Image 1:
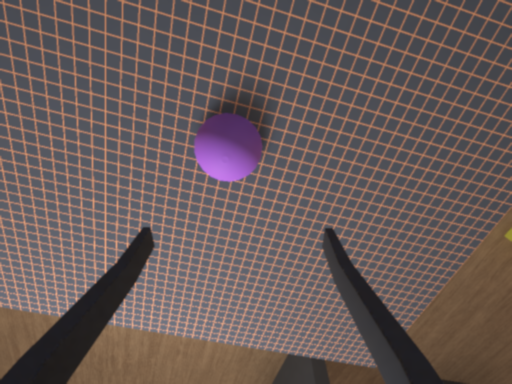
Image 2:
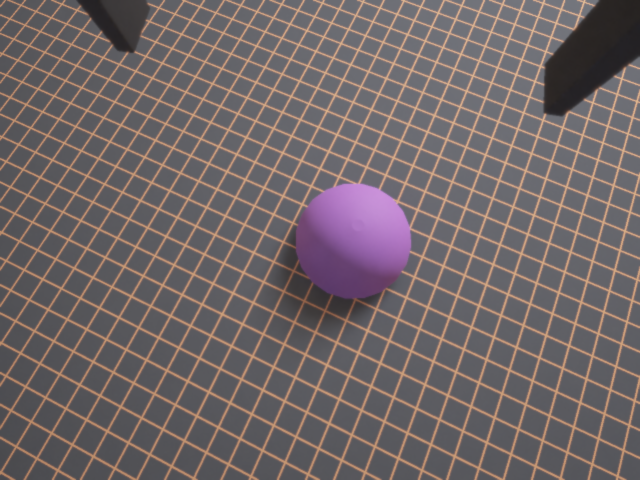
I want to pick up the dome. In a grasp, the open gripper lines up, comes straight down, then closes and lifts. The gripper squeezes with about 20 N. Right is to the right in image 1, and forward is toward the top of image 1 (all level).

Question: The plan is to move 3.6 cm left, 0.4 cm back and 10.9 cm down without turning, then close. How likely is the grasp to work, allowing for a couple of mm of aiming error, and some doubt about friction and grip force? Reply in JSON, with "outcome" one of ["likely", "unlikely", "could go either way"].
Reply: {"outcome": "unlikely"}

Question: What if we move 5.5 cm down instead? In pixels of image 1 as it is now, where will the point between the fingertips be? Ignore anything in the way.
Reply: (242, 193)

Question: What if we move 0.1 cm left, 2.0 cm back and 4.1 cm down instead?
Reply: (240, 224)

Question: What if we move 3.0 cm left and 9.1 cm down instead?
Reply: (210, 173)

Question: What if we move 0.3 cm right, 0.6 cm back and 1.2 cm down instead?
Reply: (243, 234)
